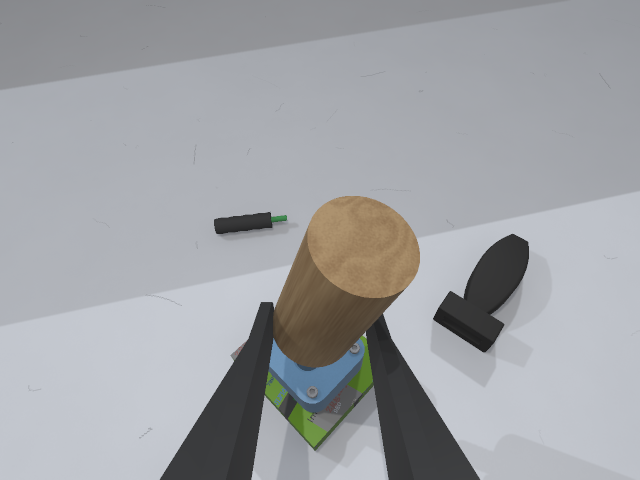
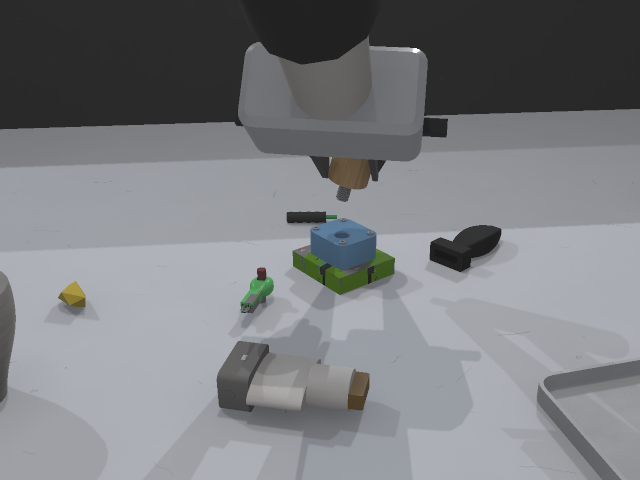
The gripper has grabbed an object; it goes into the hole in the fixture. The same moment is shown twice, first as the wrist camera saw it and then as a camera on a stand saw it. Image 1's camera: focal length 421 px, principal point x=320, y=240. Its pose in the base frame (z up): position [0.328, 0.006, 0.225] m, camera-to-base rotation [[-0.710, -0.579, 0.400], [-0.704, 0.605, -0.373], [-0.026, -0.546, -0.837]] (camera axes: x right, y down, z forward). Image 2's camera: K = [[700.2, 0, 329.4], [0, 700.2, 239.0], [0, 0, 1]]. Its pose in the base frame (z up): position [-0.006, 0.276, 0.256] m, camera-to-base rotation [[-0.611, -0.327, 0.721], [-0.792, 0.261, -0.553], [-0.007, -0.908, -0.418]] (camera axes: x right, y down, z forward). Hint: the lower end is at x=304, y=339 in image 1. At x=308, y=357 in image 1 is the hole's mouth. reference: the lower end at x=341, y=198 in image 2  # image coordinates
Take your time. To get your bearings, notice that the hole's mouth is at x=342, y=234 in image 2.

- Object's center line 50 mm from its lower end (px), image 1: x=338, y=285
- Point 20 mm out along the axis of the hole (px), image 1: x=305, y=343
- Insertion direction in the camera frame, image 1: [0.03, 0.55, 0.84]
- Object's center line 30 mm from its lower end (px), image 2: x=352, y=162
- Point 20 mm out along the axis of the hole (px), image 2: x=342, y=210
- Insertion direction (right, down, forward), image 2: [0.01, 0.91, 0.42]
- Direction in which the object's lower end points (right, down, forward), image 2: [-0.25, 0.86, 0.46]
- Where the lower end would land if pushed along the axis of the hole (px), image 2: x=341, y=235
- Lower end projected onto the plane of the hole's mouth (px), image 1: x=308, y=362
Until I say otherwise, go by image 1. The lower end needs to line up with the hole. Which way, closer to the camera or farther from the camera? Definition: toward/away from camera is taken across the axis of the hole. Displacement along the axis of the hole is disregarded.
Farther
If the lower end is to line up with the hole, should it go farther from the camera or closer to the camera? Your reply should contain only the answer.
Farther
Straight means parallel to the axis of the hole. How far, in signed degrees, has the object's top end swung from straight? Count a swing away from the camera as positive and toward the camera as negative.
-4°
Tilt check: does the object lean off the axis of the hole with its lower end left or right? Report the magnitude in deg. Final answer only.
Left, 14°
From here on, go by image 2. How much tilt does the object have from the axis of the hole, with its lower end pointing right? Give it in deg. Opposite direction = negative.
-15
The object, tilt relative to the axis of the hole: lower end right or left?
Left
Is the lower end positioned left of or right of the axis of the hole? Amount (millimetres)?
Left, 0.2 mm
